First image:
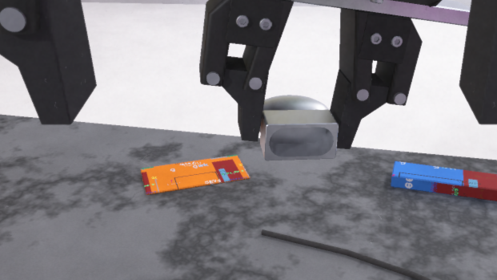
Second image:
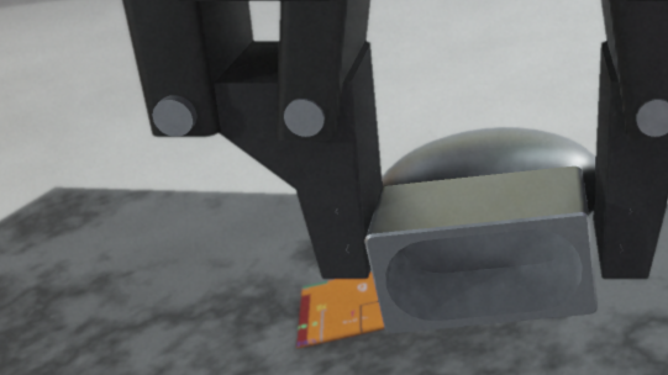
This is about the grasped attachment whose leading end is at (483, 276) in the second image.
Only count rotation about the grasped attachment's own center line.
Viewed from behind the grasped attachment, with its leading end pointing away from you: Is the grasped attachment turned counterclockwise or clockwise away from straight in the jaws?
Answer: clockwise
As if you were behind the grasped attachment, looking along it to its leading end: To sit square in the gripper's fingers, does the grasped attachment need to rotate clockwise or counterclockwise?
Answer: counterclockwise
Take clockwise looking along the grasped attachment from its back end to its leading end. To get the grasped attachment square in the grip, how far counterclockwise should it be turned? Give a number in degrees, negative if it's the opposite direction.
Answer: 7
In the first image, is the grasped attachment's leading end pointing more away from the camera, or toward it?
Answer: toward
